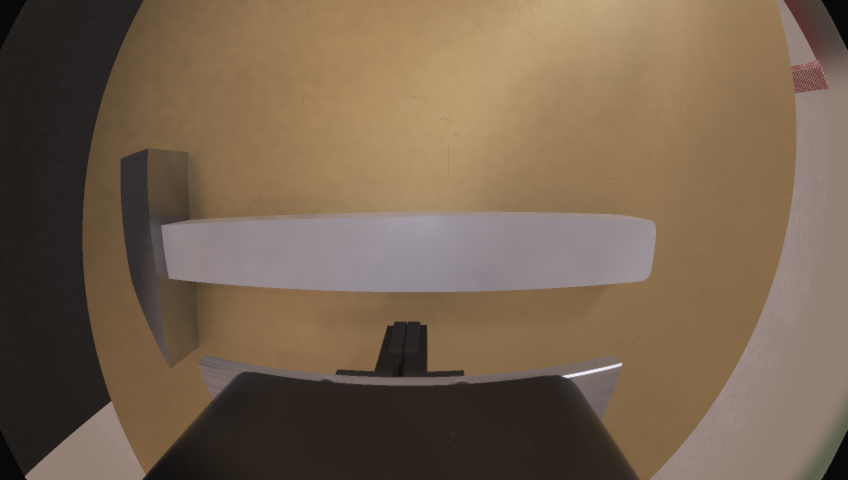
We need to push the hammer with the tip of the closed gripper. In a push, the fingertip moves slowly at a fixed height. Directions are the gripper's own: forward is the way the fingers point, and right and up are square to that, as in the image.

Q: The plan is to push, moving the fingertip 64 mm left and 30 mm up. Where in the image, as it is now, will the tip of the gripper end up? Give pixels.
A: [260, 266]

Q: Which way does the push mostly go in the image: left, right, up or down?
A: left

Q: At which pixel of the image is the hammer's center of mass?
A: [173, 242]

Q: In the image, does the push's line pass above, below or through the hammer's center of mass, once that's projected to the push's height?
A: Above it

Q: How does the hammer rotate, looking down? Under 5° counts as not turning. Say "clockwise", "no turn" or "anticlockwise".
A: anticlockwise

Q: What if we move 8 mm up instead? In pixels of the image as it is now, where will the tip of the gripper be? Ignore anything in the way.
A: [407, 317]

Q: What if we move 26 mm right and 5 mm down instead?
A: [469, 343]

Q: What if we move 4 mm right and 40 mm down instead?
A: [420, 404]

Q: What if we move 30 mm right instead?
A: [480, 332]
